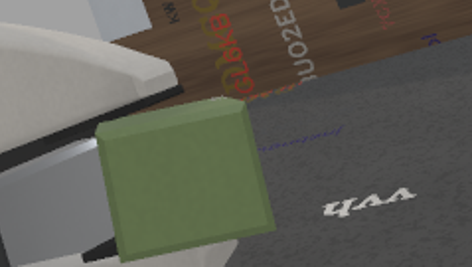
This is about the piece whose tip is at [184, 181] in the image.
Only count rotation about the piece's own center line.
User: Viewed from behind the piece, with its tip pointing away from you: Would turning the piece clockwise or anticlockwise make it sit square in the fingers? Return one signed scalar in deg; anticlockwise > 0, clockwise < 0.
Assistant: -8.8
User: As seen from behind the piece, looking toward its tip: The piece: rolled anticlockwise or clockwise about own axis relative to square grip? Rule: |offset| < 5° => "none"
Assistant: Anticlockwise
